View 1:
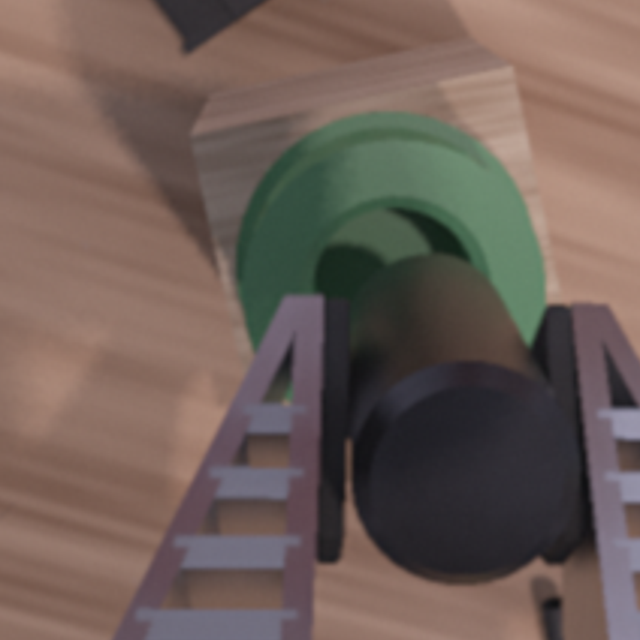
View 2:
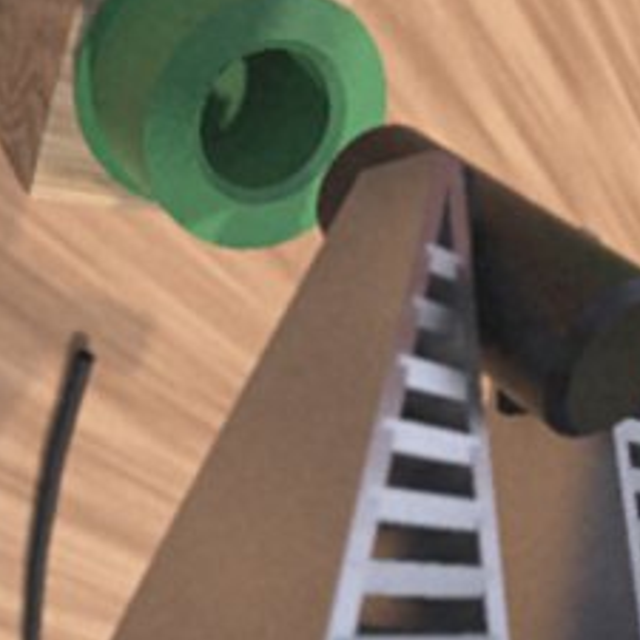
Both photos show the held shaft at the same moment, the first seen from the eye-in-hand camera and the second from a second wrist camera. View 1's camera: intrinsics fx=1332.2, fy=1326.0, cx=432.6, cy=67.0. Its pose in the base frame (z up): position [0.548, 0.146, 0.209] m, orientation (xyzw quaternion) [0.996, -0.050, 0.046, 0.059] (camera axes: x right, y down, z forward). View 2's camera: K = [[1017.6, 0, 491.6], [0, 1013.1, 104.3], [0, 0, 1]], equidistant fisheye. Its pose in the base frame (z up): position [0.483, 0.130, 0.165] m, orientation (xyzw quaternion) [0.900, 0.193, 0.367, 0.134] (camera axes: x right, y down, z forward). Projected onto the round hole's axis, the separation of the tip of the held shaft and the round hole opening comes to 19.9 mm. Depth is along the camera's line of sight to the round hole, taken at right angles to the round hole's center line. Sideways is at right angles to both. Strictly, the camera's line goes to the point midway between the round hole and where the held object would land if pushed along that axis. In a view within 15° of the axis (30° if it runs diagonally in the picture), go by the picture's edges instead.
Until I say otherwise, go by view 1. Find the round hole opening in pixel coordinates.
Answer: (395, 291)

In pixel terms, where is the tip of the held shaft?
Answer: (427, 331)

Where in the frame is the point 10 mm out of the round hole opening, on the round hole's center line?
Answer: (400, 310)

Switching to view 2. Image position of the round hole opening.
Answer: (272, 123)

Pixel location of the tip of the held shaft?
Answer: (373, 187)

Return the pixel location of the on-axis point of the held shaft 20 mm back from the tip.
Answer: (485, 268)

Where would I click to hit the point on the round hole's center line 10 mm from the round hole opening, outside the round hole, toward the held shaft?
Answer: (313, 151)

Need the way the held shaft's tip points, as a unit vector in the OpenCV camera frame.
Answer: [-0.62, -0.33, 0.71]

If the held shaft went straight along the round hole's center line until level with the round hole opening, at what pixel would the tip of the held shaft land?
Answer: (285, 129)

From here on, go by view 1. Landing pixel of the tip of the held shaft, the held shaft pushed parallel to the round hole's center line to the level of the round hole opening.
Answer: (413, 291)

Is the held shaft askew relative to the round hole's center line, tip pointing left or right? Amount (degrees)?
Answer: 0°

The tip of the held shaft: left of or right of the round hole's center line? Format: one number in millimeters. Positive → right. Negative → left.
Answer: 2.0

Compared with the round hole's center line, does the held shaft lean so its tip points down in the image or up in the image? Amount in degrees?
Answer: 2° up

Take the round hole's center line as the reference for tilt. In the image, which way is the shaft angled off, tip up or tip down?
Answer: Tip up
